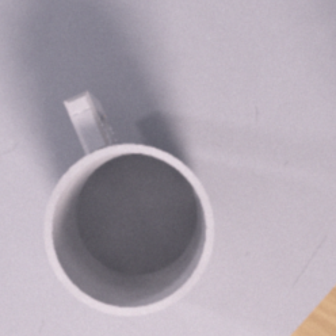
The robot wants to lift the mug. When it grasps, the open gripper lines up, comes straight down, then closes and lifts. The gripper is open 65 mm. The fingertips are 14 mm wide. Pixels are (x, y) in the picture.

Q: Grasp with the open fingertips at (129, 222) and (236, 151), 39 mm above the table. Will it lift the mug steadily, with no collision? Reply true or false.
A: true
